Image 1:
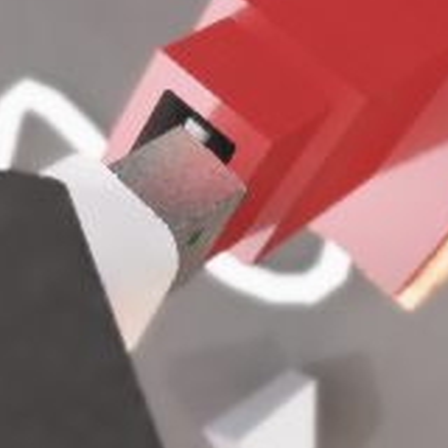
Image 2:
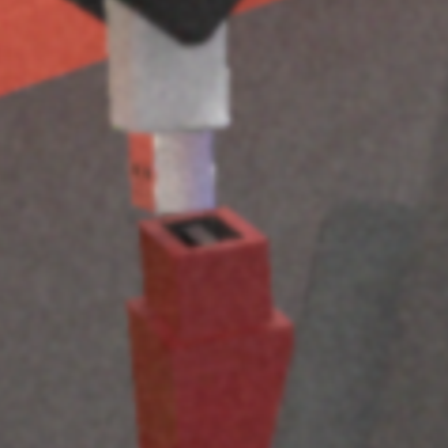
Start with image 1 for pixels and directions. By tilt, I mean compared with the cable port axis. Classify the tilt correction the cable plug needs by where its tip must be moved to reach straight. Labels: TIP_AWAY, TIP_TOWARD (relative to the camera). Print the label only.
TIP_AWAY
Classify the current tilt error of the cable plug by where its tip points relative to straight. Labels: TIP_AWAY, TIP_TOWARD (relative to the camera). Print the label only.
TIP_TOWARD
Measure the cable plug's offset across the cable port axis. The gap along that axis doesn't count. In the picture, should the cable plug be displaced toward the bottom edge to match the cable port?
No
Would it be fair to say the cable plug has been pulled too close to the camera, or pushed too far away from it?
pulled
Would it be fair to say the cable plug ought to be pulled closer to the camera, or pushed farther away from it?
pushed
